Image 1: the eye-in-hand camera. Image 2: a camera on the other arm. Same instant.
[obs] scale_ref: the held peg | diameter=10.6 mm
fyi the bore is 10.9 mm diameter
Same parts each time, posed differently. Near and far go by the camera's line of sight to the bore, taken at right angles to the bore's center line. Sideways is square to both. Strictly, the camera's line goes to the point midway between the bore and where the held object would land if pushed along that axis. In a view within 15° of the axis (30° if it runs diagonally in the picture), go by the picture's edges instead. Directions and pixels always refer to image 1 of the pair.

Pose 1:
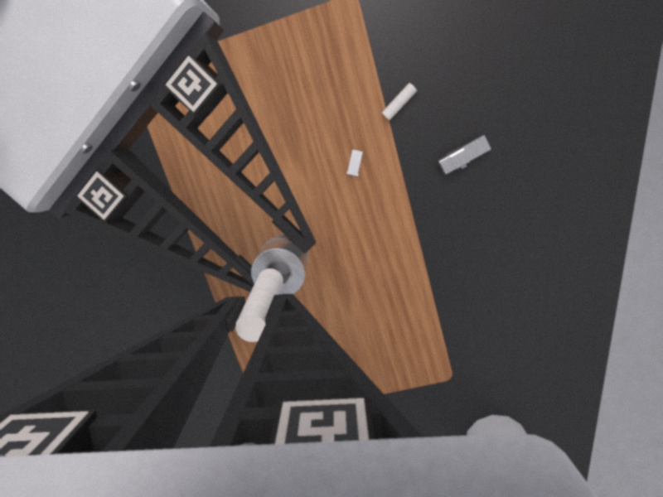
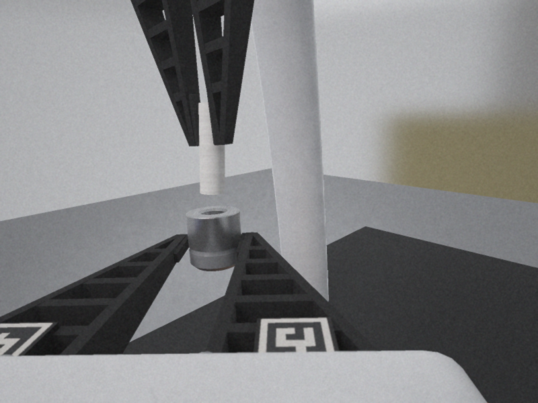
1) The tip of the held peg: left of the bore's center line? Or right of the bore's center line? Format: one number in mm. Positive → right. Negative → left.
-2
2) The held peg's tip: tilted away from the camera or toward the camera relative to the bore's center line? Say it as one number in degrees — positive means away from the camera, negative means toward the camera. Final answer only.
-4
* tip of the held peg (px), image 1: [270, 280]
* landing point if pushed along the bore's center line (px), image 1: [273, 272]
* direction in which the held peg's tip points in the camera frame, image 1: [0.04, -0.36, 0.93]

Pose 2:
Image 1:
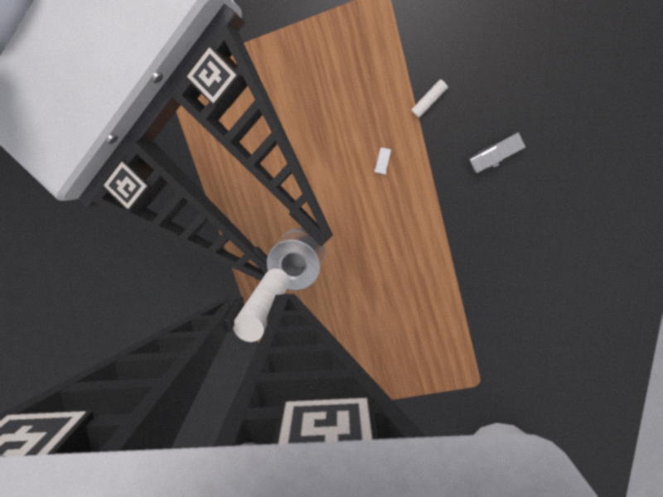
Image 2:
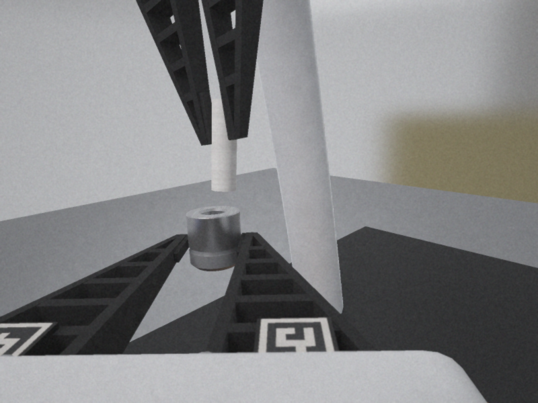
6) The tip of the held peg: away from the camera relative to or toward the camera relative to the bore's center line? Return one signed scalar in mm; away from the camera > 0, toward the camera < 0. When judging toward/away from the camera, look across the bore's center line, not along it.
5
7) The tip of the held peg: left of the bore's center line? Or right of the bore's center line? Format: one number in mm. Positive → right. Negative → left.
-3
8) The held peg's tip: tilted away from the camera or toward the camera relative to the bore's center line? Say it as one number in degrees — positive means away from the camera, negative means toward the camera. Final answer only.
-5
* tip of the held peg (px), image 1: [277, 280]
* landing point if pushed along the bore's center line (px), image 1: [282, 272]
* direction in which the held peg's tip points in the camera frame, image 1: [0.14, -0.36, 0.92]

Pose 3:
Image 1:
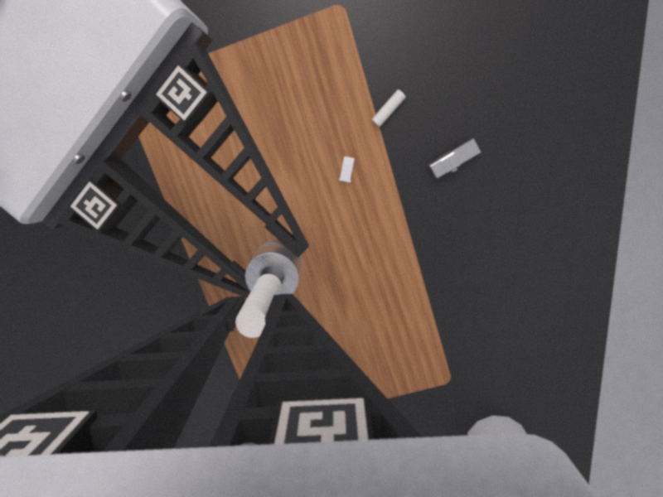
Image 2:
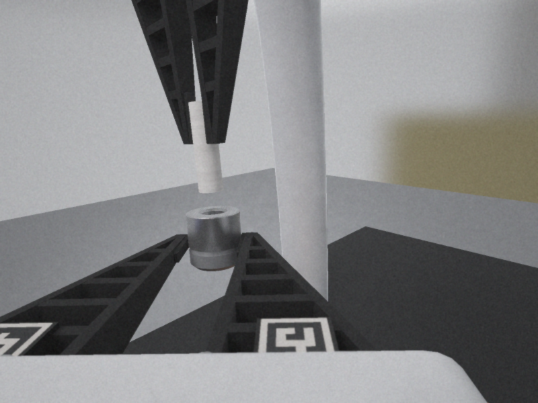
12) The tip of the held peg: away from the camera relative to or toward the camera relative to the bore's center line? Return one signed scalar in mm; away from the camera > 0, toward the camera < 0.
0
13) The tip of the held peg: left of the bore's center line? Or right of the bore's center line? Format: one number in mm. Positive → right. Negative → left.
0
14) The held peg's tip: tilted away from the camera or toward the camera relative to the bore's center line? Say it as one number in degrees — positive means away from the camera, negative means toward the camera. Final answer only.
2
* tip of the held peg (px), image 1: [268, 285]
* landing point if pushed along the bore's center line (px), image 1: [271, 278]
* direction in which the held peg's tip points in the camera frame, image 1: [0.00, -0.24, 0.97]

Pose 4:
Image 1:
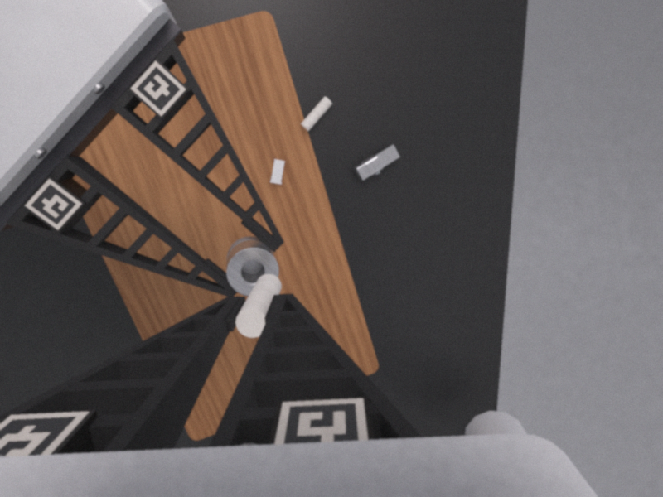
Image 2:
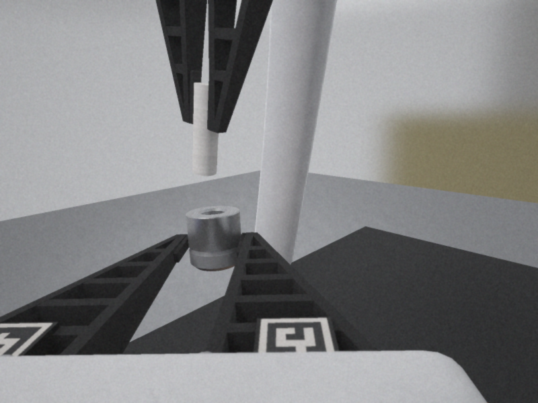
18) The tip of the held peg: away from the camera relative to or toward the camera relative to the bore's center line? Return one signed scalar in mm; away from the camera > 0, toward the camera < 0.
1
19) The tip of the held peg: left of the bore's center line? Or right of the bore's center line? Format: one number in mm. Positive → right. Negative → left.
5
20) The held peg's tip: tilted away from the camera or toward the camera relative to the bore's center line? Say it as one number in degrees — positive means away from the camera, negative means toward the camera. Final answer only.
4
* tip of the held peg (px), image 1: [268, 285]
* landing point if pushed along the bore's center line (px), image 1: [265, 273]
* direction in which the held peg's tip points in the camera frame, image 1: [0.00, -0.24, 0.97]
